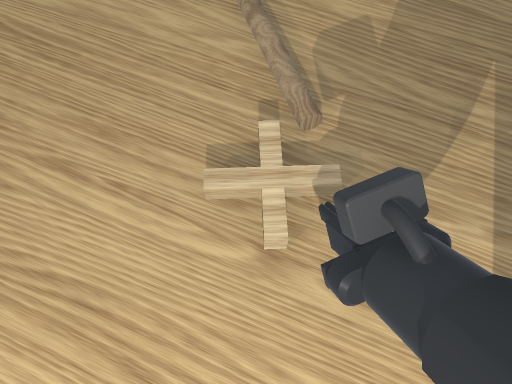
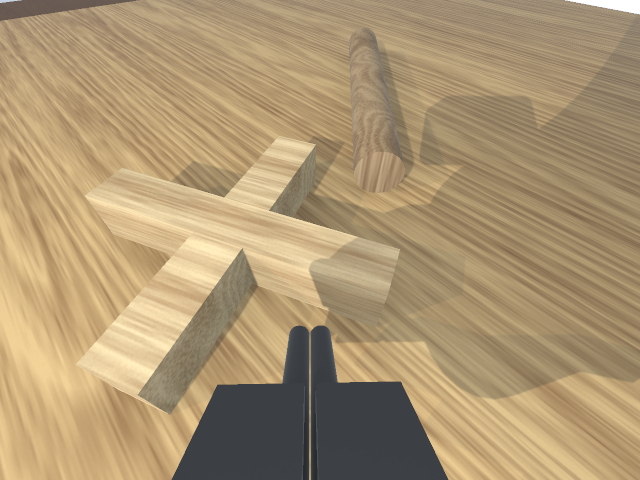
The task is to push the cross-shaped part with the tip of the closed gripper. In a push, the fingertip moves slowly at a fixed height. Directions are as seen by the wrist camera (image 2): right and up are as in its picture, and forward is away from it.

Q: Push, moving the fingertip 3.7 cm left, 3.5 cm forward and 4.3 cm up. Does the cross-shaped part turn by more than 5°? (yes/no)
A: no

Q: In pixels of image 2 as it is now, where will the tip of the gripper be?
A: [228, 225]

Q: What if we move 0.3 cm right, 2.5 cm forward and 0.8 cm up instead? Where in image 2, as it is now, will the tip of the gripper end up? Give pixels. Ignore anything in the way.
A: [319, 310]
